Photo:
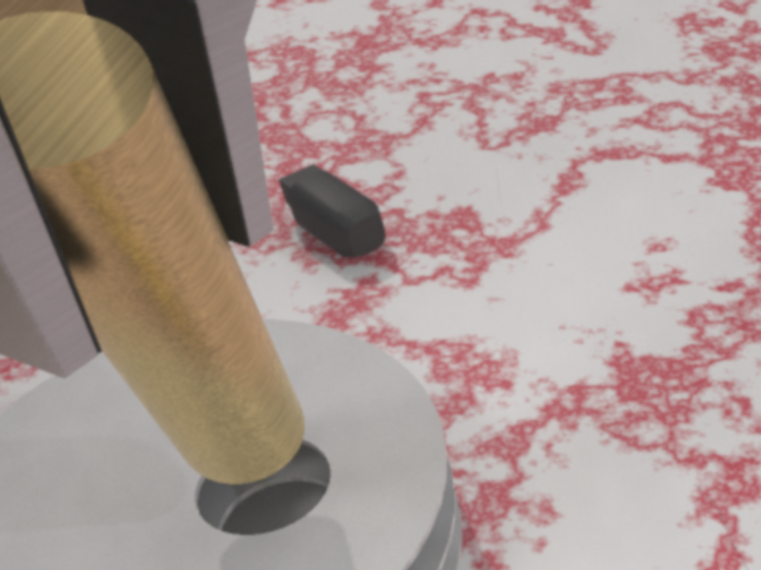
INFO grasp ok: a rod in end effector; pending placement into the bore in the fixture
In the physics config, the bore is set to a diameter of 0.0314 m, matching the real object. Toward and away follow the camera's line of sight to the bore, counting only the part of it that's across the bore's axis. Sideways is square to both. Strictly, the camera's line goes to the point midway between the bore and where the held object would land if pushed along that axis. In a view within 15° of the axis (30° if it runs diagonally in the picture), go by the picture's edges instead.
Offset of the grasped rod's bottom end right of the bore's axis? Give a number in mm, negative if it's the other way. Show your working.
Bottom at (241, 428), bore at (263, 483)
Gap along the axis ≈ 18.4 mm
Pushed straight in, it lands at (268, 485)
Its miss has a component of 3.8 px right
Scale that way ≈ 4.46 px/mm
Offset = 3.8 / 4.46 = 0.9 mm
Answer: 0.9
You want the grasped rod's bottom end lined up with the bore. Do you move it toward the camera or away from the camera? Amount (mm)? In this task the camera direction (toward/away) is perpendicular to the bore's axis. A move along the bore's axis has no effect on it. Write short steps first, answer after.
Bottom at (241, 428), bore at (263, 483)
Gap along the axis ≈ 18.4 mm
Pushed straight in, it lands at (268, 485)
Its miss has a component of 3.7 px toward the camera
Scale that way ≈ 3.02 px/mm
Offset = 3.7 / 3.02 = 1.2 mm
Answer: away, 1.2 mm
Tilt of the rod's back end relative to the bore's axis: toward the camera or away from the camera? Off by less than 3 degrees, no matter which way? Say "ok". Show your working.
If it were straight, the rod would be seen about 50° from end-on
It's seen about 34° from end-on
Its back end leans 50 - 34 = 16° toward the camera, so its bottom points away from the camera
Answer: toward
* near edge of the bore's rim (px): (284, 527)
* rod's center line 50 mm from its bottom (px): (150, 273)
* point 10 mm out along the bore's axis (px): (249, 453)
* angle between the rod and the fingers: 19 degrees
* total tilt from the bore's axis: 17 degrees
